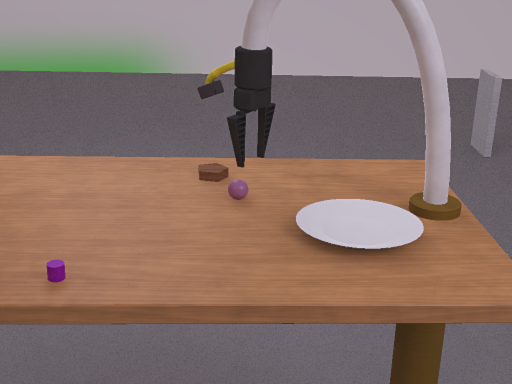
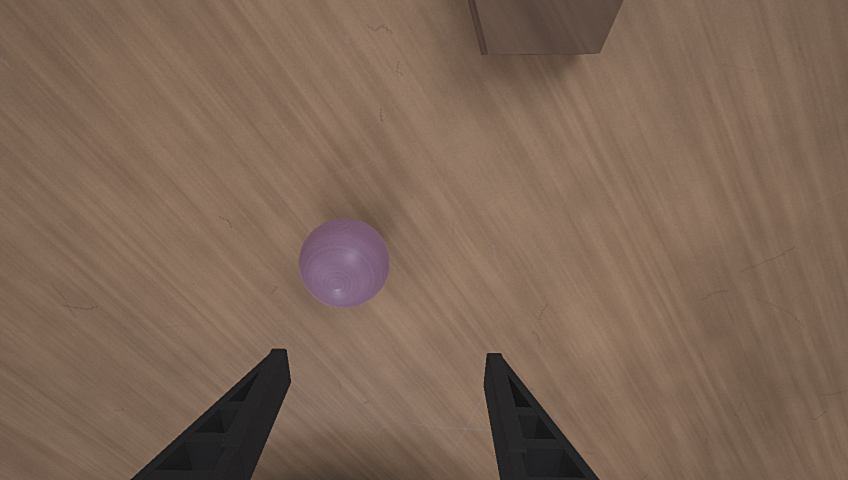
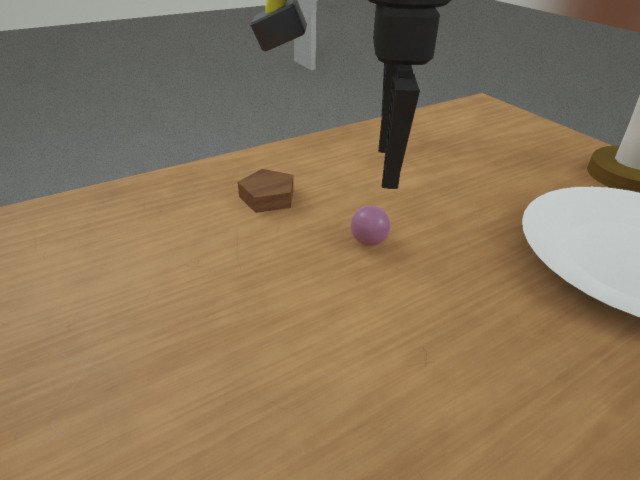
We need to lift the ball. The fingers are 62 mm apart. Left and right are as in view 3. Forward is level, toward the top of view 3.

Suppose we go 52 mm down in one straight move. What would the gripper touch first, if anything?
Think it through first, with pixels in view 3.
Path of the gripper's tip: (387, 168) to (381, 216)
Height above the table: 67 mm to 15 mm
After 34 mm, a finger hits the ball at (378, 218).
Answer: The ball
